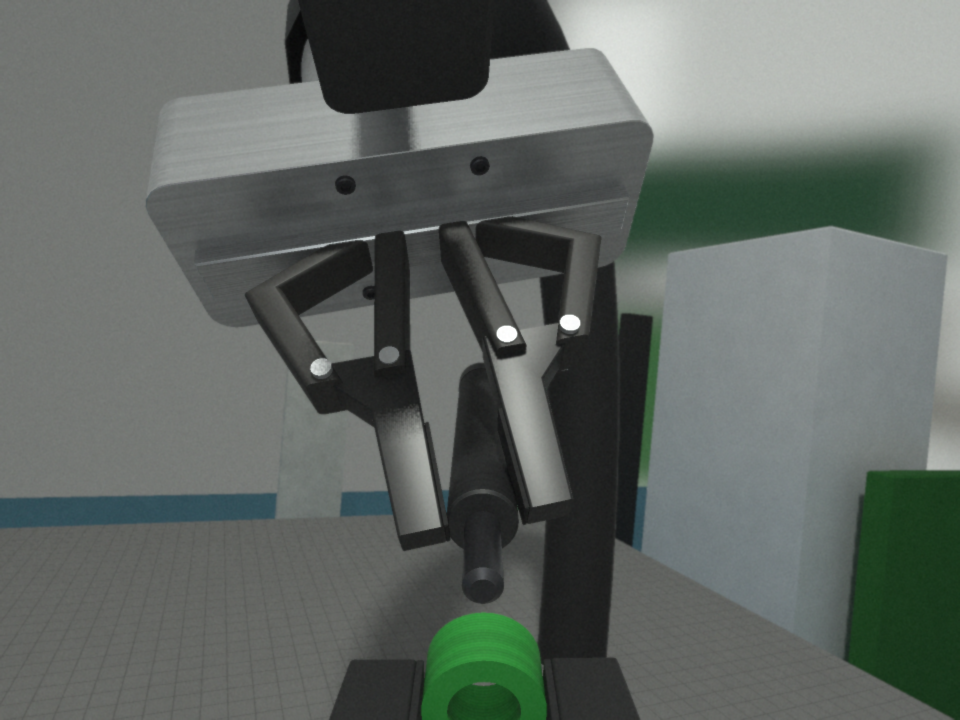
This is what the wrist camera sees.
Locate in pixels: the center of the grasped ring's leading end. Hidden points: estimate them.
[483, 658]
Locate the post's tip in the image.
[483, 591]
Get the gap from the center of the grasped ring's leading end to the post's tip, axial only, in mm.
14.7
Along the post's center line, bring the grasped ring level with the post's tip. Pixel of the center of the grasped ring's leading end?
[483, 591]
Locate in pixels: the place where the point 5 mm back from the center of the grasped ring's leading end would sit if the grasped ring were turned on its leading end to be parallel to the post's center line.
[483, 687]
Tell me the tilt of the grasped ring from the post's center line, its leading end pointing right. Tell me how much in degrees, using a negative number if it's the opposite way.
0
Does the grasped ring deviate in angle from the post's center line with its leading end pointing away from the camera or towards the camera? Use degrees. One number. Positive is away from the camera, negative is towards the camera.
0
